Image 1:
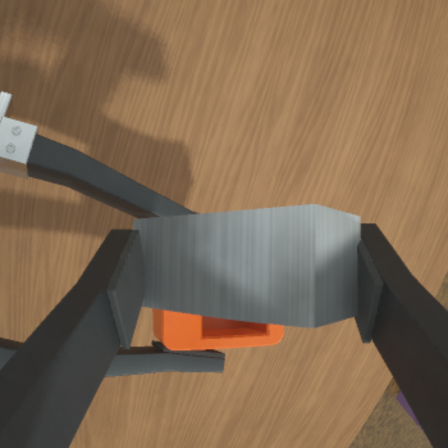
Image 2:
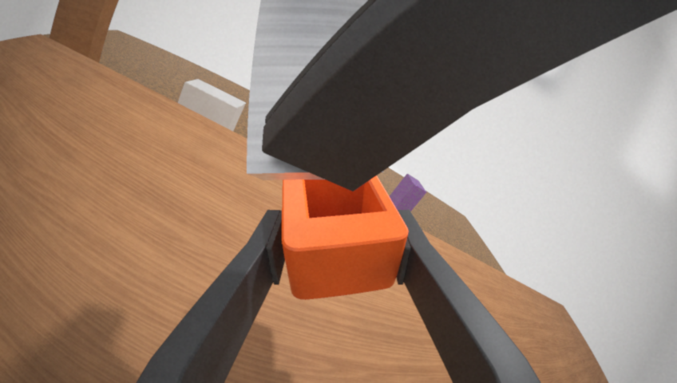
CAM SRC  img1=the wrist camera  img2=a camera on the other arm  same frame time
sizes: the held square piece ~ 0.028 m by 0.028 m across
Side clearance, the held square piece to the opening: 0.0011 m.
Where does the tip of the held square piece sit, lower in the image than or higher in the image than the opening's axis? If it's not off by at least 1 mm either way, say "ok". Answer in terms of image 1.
higher

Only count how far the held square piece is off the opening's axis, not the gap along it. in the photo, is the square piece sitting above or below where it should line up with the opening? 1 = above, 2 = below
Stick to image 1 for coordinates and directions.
1

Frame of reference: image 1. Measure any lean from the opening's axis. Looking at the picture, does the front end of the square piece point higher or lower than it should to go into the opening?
higher

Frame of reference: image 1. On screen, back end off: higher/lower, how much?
Lower, 2.6°

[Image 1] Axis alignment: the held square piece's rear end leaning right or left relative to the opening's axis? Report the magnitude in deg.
32.6 degrees right

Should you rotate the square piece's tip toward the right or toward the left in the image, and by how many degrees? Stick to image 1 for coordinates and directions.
Toward the right, 32.6°

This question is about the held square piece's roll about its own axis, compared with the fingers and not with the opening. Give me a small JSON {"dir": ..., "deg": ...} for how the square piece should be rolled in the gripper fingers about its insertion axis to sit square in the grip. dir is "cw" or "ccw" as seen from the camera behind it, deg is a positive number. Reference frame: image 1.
{"dir": "ccw", "deg": 3.8}

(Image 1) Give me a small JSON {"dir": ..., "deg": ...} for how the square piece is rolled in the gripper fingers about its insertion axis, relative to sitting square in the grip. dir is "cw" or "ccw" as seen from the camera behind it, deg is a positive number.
{"dir": "cw", "deg": 3.8}

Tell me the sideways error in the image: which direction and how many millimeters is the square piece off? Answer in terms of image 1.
Left, 36.3 mm
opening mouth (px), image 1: (235, 301)
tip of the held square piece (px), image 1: (163, 263)
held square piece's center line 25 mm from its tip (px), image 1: (217, 264)
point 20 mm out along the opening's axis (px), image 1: (251, 302)
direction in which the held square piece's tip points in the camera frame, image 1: [-0.79, 0.08, 0.60]
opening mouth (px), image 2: (340, 192)
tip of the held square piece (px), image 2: (311, 176)
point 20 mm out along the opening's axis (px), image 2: (342, 150)
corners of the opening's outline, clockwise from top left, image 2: (304, 177), (365, 173), (384, 209), (308, 216)
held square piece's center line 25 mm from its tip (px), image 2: (311, 84)
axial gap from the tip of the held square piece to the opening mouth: 29.1 mm
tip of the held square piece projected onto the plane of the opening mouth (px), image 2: (315, 256)
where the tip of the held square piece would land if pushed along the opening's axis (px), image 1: (152, 266)

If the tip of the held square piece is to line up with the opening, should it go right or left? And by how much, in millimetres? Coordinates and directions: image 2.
9.3 mm right

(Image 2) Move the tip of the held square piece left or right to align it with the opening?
right

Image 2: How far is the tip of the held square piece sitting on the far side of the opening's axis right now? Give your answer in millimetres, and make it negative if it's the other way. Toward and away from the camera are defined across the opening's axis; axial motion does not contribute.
-37.9

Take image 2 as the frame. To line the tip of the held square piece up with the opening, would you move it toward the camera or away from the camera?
away
